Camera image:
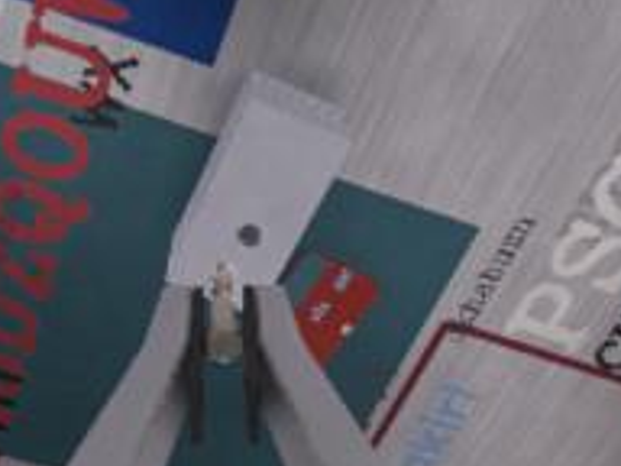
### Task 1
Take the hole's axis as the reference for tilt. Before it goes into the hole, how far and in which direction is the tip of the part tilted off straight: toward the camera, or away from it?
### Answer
2.8° away from the camera
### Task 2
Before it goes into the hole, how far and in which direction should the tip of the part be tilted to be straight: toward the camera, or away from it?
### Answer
2.8° toward the camera
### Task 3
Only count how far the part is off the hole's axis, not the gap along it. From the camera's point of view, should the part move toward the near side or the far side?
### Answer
Toward the near side.
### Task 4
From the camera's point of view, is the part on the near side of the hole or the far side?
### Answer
The far side.
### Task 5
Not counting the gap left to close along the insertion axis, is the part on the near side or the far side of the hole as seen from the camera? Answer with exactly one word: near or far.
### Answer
far
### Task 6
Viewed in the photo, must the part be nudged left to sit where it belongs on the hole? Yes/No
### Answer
No
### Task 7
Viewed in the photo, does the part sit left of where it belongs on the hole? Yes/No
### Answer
Yes
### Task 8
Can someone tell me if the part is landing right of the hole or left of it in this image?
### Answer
It's landing left of it.
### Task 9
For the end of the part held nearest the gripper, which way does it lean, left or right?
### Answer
right
